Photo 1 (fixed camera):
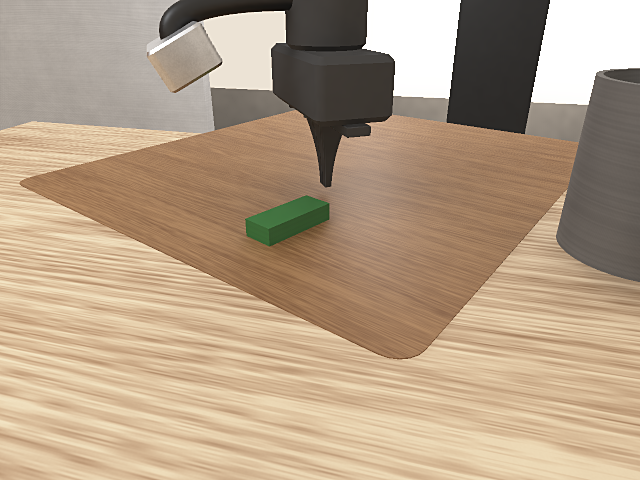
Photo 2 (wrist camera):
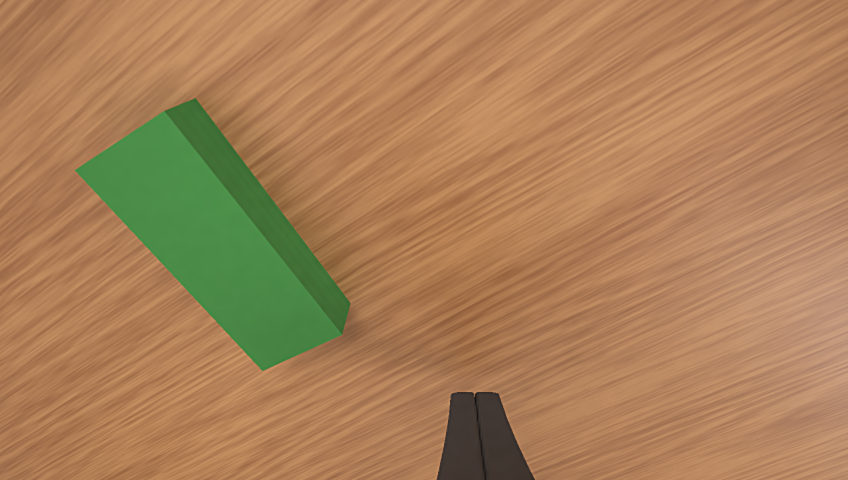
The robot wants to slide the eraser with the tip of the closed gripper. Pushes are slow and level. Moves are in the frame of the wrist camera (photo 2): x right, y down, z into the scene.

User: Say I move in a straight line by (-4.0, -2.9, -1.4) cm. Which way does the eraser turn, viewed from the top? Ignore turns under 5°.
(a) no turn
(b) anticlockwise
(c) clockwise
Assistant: a

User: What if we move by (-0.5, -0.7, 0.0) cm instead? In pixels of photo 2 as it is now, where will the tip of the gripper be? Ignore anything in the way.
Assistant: (453, 367)
